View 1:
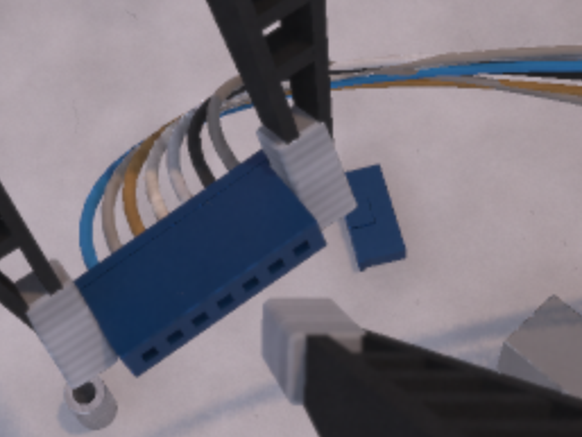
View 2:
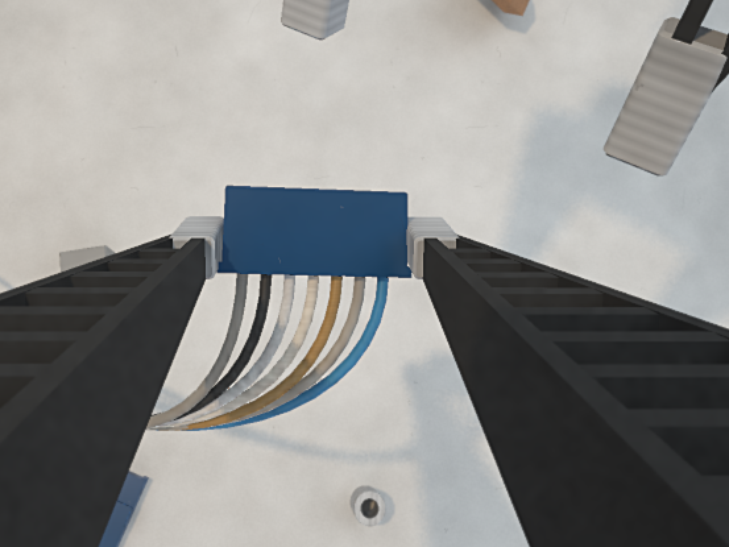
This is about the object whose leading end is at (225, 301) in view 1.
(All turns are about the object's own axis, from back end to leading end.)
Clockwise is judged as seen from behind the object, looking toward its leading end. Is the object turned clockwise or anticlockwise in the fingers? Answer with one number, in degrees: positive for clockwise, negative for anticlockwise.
6

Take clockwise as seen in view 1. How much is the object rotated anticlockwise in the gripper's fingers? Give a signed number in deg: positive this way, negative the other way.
6

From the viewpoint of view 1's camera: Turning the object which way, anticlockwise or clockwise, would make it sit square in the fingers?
Clockwise
